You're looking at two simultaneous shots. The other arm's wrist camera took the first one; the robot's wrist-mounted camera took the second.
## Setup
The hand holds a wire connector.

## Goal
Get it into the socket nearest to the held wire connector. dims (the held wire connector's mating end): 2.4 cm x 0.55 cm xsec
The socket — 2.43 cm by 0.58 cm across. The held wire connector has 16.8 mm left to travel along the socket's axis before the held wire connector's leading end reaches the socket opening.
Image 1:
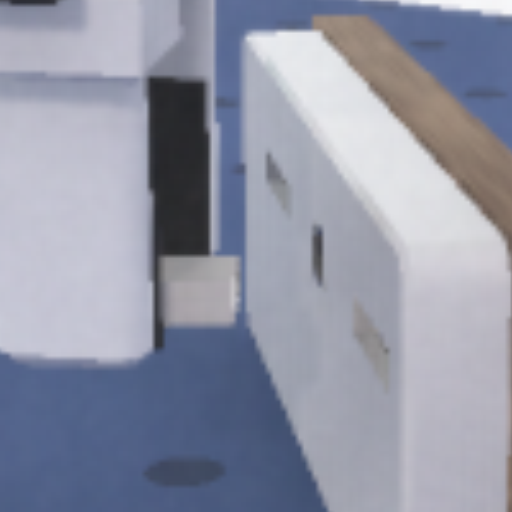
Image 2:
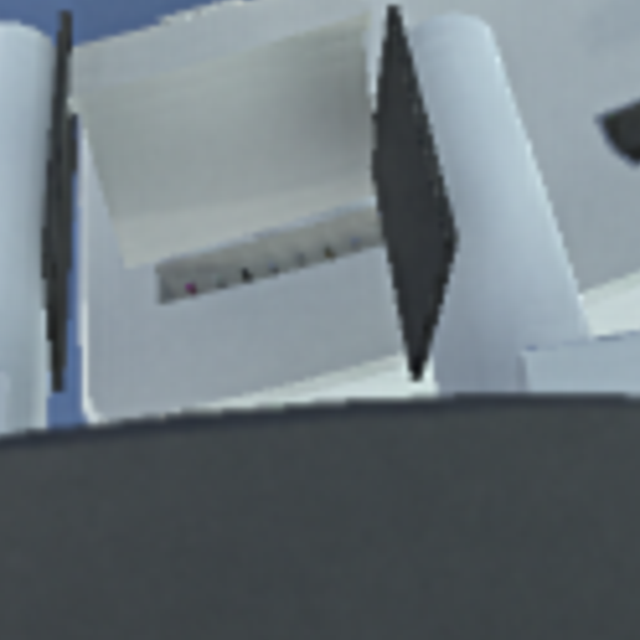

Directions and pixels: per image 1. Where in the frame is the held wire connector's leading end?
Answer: [237, 289]
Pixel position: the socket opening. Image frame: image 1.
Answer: [370, 342]
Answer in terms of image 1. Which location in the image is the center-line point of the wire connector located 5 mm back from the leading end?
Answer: [197, 289]
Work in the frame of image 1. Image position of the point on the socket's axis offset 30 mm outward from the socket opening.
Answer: [134, 358]
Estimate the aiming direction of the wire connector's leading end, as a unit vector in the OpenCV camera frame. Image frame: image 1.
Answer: [0.99, -0.01, 0.15]
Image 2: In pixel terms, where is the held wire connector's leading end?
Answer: [247, 214]
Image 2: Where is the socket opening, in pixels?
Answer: [267, 256]
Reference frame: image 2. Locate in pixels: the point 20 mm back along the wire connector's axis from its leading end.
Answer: [217, 66]
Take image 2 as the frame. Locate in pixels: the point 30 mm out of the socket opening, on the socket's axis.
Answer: [180, 73]
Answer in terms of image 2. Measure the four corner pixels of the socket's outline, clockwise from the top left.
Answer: [155, 264], [375, 204], [385, 244], [158, 305]
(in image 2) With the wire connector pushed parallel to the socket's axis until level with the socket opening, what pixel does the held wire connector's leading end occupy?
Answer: [293, 308]
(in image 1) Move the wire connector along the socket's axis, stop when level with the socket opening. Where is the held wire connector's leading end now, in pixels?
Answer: [368, 281]
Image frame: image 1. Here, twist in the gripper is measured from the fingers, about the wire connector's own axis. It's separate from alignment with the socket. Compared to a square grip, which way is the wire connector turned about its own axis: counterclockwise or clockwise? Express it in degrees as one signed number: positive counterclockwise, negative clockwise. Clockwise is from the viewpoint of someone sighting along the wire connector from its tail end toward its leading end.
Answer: 12.2
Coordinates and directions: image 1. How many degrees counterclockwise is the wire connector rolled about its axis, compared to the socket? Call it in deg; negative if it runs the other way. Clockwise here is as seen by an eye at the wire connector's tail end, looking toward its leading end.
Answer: 9.5
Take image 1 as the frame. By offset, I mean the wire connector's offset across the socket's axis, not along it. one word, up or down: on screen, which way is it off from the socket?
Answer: up
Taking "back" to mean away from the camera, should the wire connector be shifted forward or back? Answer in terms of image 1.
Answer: back
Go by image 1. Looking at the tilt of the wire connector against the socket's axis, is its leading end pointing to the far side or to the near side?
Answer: near side
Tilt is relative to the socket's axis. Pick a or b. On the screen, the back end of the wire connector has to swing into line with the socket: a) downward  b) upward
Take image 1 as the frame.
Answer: a
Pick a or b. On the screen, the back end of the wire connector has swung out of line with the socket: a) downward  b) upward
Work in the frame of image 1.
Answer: b
